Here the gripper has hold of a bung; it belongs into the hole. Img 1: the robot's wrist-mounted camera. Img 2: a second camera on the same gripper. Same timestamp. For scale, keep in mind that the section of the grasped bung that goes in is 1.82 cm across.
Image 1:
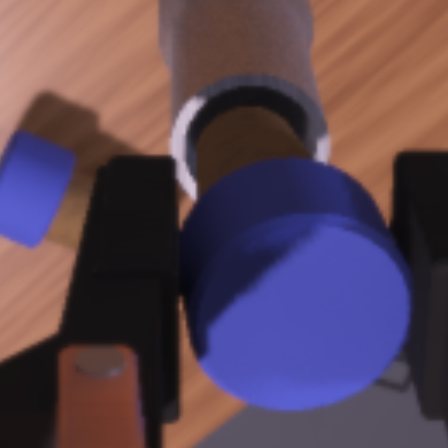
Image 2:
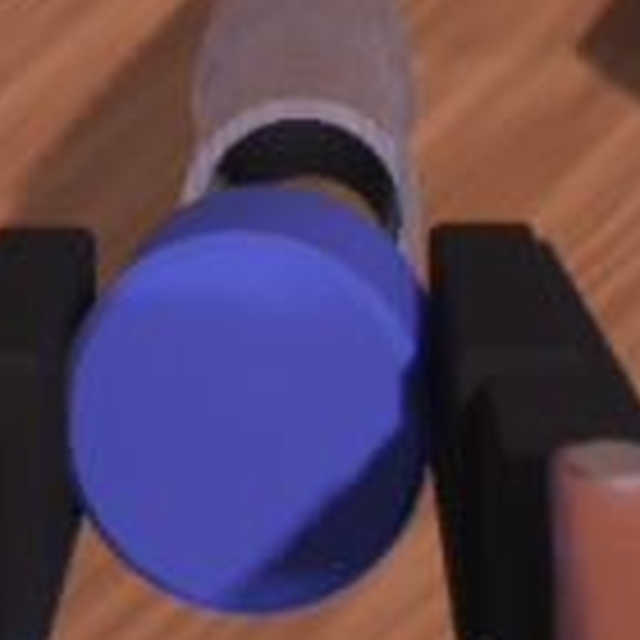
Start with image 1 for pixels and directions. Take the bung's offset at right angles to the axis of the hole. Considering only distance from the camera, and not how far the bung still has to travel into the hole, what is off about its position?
It is too close to the camera
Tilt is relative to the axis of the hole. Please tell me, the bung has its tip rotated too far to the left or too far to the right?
Too far to the left.
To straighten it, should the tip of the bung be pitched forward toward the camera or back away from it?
The tip should be pitched back away from the camera.
